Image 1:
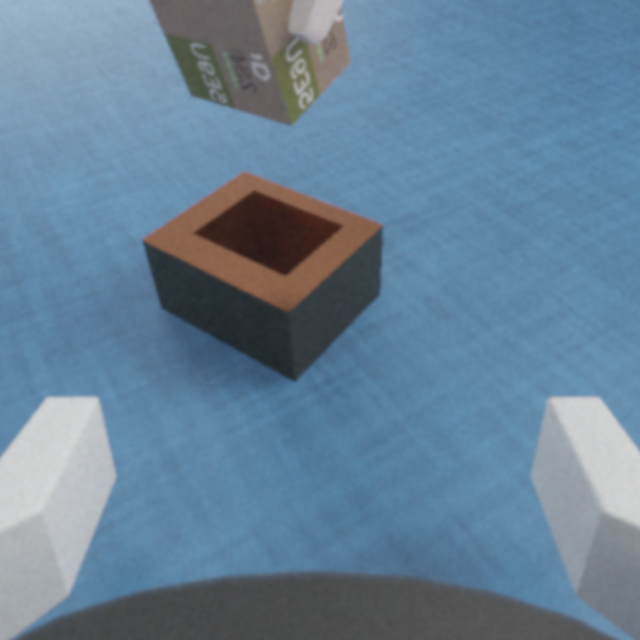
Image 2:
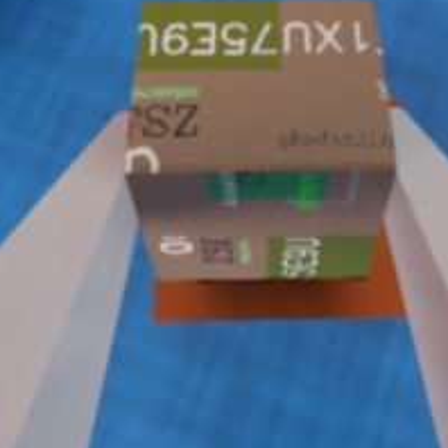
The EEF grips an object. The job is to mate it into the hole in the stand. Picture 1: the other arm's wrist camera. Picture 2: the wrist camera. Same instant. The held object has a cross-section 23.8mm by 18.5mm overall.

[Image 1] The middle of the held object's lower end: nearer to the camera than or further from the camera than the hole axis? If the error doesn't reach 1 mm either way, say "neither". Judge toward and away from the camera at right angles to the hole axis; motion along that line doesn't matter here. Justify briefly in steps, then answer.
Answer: Leading end at x=270, y=81, hole at x=268, y=229
Gap along the axis ≈ 32.6 mm
Pushed straight in, it lands at x=283, y=227
Its miss has a component of 1.2 px further from the camera
Scale that way ≈ 2.71 px/mm
Offset = 1.2 / 2.71 = 0.4 mm
Answer: neither

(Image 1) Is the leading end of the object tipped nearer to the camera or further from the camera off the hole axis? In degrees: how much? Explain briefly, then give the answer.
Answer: If it were straight, the object would be seen about 67° from end-on
It's seen about 57° from end-on
Its rear end leans 67 - 57 = 10° nearer to the camera, so its leading end points further from the camera
Answer: Further, 10°

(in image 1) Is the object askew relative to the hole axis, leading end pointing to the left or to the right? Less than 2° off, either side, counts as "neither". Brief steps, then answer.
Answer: Leading end at x=270, y=81
10 mm back along its center line: x=254, y=31
If it were straight, that would be at x=265, y=24
The difference has a component of 11.4 px to the left
At about 5.86 px/mm, that's 11.4 / 5.86 = 1.9 mm
Its rear end leans asin(1.9 / 10) = 11° that way, so its leading end points to the right
Answer: Right
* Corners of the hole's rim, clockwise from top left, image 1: x=192, y=233, x=254, y=189, x=344, y=226, x=285, y=276
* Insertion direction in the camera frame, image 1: [0.02, 0.73, 0.69]
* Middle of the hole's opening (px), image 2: x=280, y=210
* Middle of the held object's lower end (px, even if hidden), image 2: x=261, y=200
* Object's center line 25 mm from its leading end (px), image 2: x=259, y=97
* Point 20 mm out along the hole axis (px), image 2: x=278, y=192
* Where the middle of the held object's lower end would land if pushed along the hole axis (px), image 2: x=267, y=228

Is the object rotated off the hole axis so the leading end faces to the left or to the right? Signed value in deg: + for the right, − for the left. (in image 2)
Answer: -1
